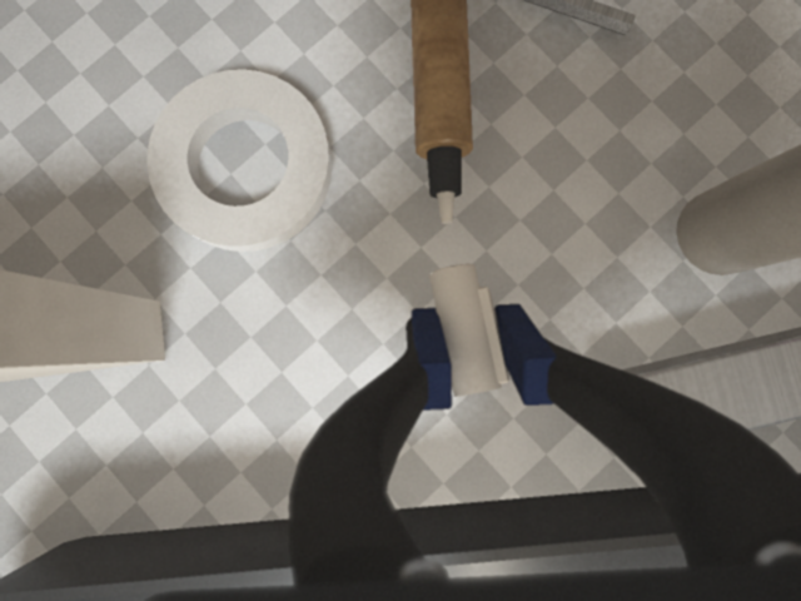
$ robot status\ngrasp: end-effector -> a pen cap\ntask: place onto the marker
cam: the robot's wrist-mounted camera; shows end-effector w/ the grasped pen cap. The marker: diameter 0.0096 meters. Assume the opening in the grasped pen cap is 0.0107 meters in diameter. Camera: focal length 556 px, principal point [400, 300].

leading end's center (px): [451, 270]
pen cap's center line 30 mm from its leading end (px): [475, 381]
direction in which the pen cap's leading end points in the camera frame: [-0.19, -0.97, 0.15]
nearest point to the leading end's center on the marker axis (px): [448, 269]
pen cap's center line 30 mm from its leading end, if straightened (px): [456, 383]
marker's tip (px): [446, 222]
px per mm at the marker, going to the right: 3.8
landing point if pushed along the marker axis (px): [450, 223]
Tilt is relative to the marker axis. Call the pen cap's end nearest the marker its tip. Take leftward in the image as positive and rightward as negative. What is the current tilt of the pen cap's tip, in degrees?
9.7°
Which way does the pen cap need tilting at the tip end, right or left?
Right
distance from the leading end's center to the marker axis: 1.5 mm
